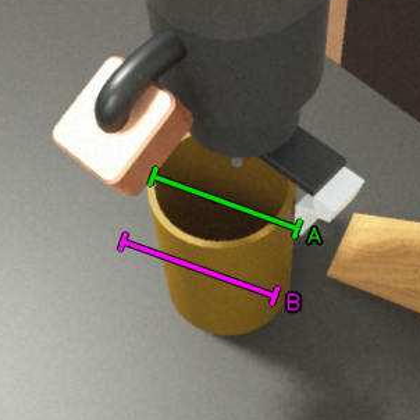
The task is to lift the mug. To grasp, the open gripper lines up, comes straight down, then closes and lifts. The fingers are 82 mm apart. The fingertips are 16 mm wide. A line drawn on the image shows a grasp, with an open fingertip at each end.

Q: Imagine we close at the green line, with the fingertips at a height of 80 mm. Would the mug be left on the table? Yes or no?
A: No
